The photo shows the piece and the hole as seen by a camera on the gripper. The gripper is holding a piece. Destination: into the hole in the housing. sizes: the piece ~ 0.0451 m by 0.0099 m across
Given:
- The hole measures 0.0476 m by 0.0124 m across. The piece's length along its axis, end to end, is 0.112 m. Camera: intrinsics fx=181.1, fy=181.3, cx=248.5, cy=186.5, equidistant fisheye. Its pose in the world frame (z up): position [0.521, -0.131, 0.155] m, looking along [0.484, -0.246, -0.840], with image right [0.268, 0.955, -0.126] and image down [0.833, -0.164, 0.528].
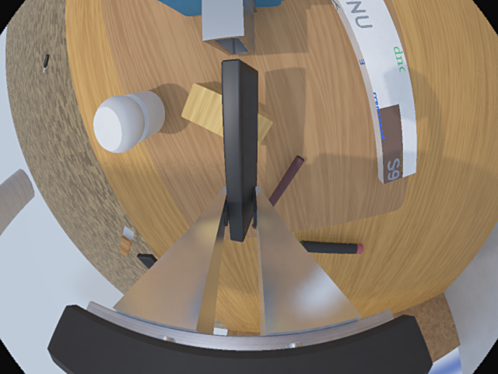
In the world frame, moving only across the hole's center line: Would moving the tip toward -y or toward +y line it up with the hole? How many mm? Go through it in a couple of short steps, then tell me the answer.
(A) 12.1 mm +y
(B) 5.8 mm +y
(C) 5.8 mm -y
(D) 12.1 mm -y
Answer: Move to the right ≈ -4.7 mm, along [0.24, 0.96, -0.17]
Move further from the camera ≈ 7.5 mm, along [-0.04, -0.17, -0.98]
y: -4.7 × 0.96 + 7.5 × -0.17 = -5.8 mm
Answer: C

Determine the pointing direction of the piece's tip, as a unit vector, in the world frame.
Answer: [-0.96, 0.26, -0.06]

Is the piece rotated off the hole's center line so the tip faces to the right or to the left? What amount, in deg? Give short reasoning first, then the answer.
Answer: Tip at [243, 65]
50 mm back along its center line: [243, 145]
If it were straight, that would be at [246, 144]
The difference has a component of 2.6 px to the left
At about 1.57 px/mm, that's 2.6 / 1.57 = 1.7 mm
Its tail end leans asin(1.7 / 50) = 2° that way, so its tip points to the right
Answer: right, 2°

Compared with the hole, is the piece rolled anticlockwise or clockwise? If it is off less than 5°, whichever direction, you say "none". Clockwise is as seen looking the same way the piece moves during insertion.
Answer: anticlockwise

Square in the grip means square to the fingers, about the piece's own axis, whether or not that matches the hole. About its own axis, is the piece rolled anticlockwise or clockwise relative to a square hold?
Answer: anticlockwise

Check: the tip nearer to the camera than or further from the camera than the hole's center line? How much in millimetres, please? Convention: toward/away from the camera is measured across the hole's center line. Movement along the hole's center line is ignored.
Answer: Hard to tell from this view: probably between 15.0 mm nearer and 1.0 mm nearer. I'd look again from closer, or from another side.

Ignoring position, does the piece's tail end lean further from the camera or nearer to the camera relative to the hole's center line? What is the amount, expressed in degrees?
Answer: nearer, 3°

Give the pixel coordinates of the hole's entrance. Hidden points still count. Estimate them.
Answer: [234, 47]

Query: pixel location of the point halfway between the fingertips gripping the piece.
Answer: [242, 192]

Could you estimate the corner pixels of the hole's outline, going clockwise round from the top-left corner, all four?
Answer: [212, 41], [237, 38], [249, 53], [232, 54]

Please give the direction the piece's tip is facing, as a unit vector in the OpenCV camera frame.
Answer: [0.00, -0.88, -0.48]

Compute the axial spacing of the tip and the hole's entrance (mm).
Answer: 13.2 mm

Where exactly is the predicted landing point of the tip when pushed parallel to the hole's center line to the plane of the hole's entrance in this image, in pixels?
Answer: [242, 44]

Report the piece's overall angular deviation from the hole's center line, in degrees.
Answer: 4°
